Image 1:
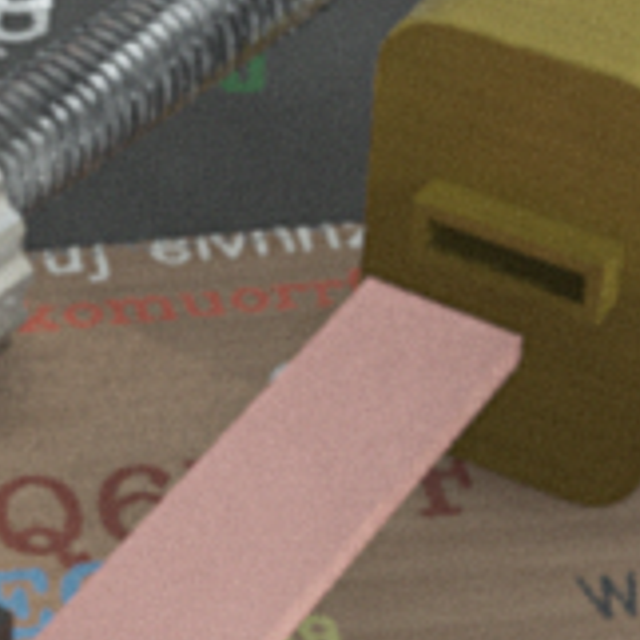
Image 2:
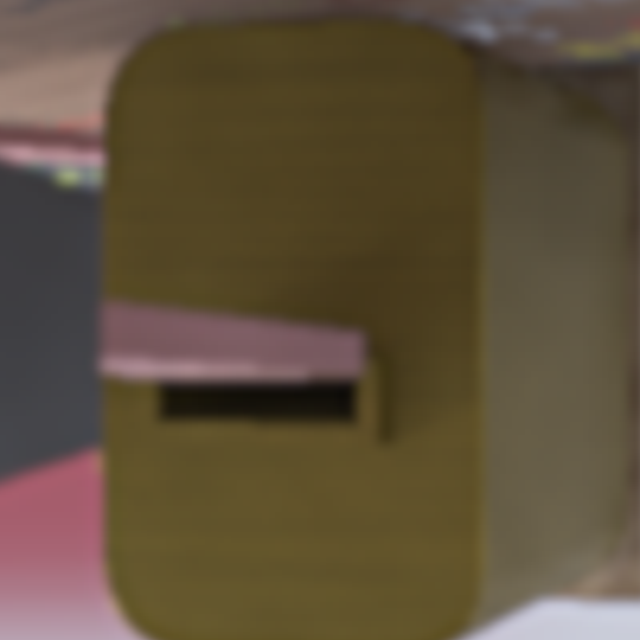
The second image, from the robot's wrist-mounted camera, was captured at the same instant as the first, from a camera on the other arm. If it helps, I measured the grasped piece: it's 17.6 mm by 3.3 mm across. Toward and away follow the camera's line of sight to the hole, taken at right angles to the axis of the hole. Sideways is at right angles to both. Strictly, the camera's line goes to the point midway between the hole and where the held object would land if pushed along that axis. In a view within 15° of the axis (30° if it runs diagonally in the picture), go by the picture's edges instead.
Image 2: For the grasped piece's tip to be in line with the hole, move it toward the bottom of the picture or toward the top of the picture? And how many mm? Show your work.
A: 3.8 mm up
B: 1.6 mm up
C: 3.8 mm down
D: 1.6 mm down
Tip at [257, 354], hole at [254, 400]
Gap along the axis ≈ 7.3 mm
Pushed straight in, it lands at [287, 353]
Its miss has a component of 44.8 px toward the top of the picture
Scale that way ≈ 11.86 px/mm
Offset = 44.8 / 11.86 = 3.8 mm
So: C
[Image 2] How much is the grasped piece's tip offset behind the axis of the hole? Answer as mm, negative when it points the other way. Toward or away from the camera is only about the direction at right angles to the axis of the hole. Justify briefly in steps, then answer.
Image 2: tip at [257, 354], hole at [254, 400]
Image 1: tip at [443, 318], hole at [504, 261]
Let g be the gap along the axis, d the offset away from image 2's camera, and s the offset downward in image 2
s ≈ -3.8 mm
In image 2 it looks -0.6 mm out along the axis: 0.35 g + 0.94 d + 0.03 s = -0.6
In image 1 it looks 8.6 mm out along the axis: 0.67 g - 0.38 d - 0.64 s = 8.6
Solving: g = 7.4 mm, d = -3.3 mm
So: -3.3
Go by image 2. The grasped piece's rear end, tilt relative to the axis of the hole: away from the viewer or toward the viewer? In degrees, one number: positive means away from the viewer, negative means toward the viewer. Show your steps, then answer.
Tip at [257, 354]
30 mm back along its center line: [117, 343]
If it were straight, that would be at [108, 360]
The difference has a component of 10.5 px toward the viewer
At about 13.22 px/mm, that's 10.5 / 13.22 = 0.8 mm
Its rear end leans asin(0.8 / 30) = 2° that way, so its tip points away from the viewer
So: -2
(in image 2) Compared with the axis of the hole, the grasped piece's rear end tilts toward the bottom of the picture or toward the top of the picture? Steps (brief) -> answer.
Tip at [257, 354]
30 mm back along its center line: [117, 343]
If it were straight, that would be at [108, 360]
The difference has a component of 16.9 px toward the top of the picture
At about 14.58 px/mm, that's 16.9 / 14.58 = 1.2 mm
Its rear end leans asin(1.2 / 30) = 2° that way, so its tip points toward the bottom of the picture
So: Up
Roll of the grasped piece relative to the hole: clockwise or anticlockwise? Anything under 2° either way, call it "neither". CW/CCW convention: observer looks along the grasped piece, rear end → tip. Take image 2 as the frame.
neither
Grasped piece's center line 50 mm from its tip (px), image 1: [183, 612]
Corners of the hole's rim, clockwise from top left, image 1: [427, 217], [587, 275], [583, 306], [424, 248]
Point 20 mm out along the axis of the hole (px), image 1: [415, 363]
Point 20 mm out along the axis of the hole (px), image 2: [164, 409]
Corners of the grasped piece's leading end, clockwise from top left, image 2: [157, 333], [361, 334], [361, 376], [157, 374]
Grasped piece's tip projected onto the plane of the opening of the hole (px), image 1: [475, 282]
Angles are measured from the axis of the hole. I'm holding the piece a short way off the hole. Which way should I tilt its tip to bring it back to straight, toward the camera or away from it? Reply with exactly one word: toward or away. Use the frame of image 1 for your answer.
away
